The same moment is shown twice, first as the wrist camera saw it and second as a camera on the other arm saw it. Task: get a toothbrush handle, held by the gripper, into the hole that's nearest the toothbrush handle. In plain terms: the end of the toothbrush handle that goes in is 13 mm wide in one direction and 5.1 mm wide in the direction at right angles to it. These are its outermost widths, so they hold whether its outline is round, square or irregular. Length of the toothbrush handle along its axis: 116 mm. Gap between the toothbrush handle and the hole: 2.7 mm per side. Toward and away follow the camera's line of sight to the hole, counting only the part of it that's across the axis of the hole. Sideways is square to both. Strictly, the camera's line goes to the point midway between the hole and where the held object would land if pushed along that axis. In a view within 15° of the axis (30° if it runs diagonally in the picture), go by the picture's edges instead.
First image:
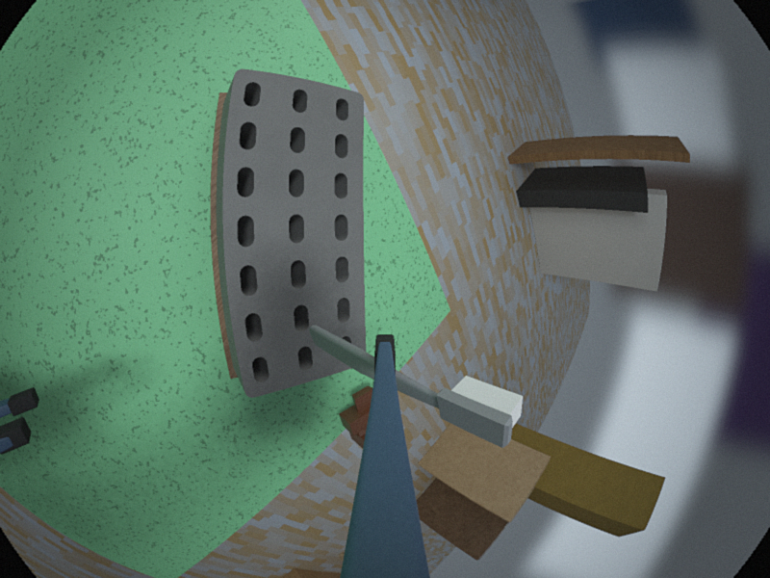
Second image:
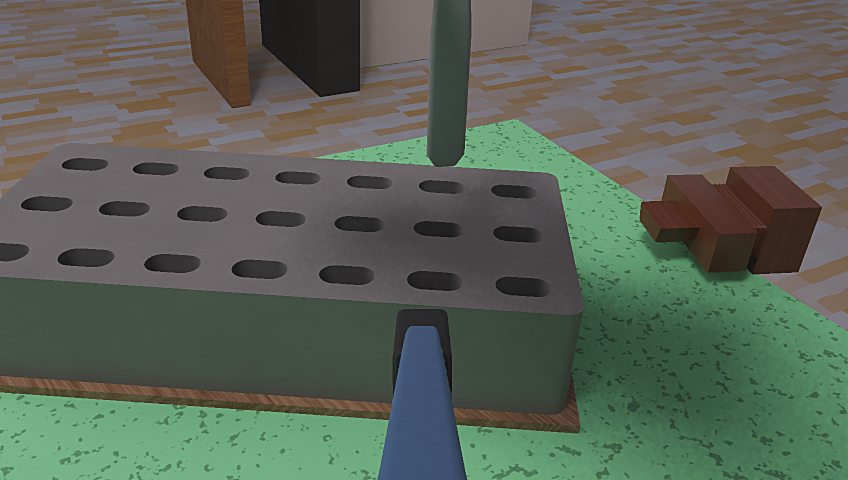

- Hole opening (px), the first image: (301, 318)
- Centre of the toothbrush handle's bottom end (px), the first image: (313, 333)
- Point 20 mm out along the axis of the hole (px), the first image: (314, 326)
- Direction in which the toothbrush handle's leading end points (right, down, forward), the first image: [-0.65, -0.13, 0.75]
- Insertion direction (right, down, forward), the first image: [-0.63, -0.15, 0.76]
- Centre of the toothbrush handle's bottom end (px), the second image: (445, 164)
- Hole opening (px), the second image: (438, 229)
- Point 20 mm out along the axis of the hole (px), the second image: (441, 180)
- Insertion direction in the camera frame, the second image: [-0.04, 0.85, 0.53]
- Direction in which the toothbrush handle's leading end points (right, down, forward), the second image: [-0.02, 0.86, 0.51]
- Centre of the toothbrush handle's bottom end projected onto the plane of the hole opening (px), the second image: (440, 236)
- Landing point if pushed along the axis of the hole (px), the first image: (294, 321)
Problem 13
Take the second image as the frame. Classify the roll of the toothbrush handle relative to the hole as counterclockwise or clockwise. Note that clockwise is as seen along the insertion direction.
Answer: Counterclockwise
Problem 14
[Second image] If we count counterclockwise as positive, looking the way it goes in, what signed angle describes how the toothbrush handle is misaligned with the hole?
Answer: 16°
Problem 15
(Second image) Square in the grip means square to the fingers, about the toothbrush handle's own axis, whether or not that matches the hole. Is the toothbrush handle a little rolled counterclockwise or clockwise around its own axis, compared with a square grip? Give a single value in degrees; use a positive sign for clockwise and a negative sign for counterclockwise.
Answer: -16
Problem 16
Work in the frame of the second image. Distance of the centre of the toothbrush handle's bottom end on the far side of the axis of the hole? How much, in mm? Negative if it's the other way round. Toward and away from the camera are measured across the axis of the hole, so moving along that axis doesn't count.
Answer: -5
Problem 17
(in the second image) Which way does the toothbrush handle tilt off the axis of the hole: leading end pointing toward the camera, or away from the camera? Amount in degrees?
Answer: Toward, 1°
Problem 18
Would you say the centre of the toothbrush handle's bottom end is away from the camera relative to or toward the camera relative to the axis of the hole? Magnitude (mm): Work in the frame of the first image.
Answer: Toward, 3 mm
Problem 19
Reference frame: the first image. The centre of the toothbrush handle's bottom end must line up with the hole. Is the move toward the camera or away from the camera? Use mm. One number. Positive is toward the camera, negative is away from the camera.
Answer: -3
